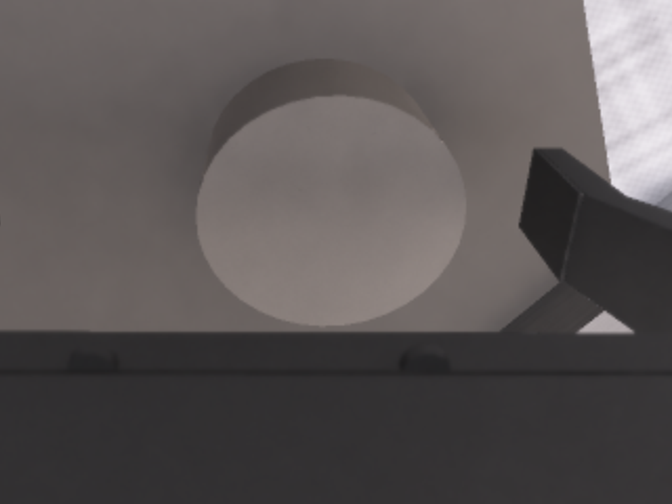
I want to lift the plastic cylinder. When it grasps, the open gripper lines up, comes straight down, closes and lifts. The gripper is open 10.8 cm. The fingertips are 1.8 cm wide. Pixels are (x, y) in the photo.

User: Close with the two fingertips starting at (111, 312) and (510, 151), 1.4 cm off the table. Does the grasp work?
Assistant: Yes
